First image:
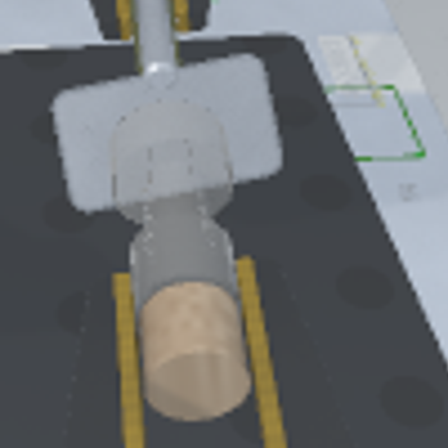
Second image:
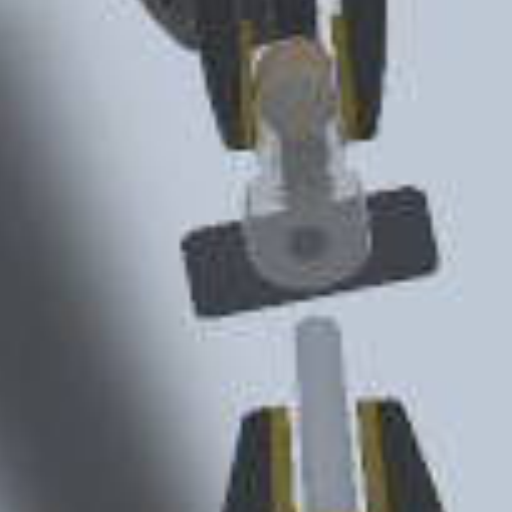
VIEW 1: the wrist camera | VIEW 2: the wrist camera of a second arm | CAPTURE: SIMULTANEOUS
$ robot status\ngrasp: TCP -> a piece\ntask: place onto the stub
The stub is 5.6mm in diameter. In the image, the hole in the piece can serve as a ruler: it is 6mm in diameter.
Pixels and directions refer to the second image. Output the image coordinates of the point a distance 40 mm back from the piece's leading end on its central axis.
(295, 81)
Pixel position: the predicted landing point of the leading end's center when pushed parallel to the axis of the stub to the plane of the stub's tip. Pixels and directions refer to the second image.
(317, 359)
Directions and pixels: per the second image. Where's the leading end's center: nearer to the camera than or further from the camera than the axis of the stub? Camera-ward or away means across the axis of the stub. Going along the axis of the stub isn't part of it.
further
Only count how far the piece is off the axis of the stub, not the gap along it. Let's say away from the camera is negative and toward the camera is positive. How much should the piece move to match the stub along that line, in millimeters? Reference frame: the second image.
+5.3 mm
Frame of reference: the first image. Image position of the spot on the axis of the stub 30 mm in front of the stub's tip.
(177, 207)
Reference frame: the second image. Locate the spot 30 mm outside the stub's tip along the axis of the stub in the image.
(304, 178)
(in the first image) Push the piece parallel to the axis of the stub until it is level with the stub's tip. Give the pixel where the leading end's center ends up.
(156, 53)
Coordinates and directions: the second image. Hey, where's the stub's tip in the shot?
(316, 328)
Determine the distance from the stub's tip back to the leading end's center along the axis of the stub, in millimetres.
22.4 mm
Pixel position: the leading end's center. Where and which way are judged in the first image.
(167, 145)
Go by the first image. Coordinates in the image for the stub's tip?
(161, 79)
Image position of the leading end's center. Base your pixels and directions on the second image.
(308, 243)
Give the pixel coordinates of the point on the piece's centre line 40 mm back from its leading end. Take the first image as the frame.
(194, 363)
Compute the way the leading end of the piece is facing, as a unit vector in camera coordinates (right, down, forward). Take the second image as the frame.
[0.05, 0.61, -0.79]
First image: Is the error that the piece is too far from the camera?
No
